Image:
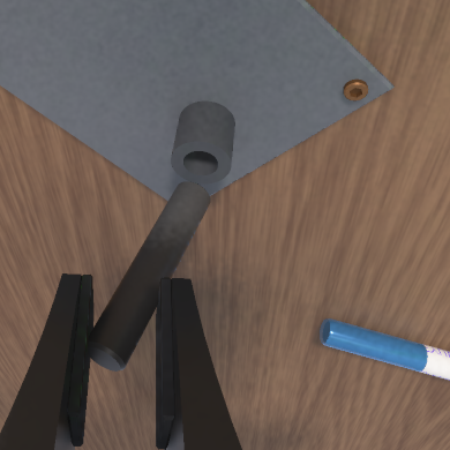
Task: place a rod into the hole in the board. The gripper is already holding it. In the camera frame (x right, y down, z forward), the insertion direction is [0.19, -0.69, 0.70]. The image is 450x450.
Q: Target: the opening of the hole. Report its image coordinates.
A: (200, 163)
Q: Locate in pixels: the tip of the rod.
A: (194, 193)
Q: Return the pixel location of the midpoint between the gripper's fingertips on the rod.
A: (125, 296)
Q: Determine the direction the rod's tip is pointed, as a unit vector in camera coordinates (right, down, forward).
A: [0.45, -0.63, 0.63]
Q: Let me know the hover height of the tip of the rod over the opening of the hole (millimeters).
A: 11 mm
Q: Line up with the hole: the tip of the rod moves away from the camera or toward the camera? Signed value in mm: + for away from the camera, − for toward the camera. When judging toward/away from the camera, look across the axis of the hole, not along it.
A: +3
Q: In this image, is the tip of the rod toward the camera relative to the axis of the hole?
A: yes
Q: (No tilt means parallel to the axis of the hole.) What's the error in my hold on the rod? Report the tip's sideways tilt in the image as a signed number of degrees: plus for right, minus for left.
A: 16°
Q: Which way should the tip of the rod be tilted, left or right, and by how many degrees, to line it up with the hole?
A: Left, 16 degrees
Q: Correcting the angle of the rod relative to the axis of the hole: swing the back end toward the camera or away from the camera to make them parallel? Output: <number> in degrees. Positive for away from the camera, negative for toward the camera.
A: -1
